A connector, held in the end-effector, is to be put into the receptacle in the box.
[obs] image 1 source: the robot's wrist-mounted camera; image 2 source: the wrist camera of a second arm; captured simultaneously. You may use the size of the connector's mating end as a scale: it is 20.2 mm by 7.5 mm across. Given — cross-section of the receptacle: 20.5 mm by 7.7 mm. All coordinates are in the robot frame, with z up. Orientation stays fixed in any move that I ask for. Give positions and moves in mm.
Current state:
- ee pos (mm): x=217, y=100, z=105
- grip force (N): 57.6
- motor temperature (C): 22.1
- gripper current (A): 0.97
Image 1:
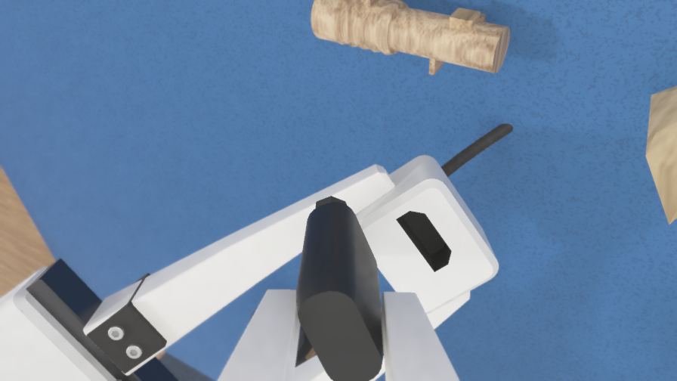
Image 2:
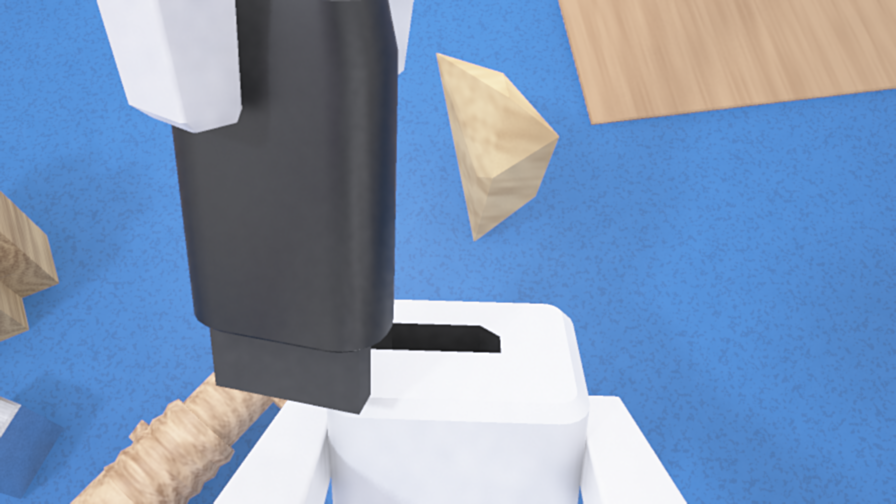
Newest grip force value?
57.6 N
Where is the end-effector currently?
x=217, y=100, z=105
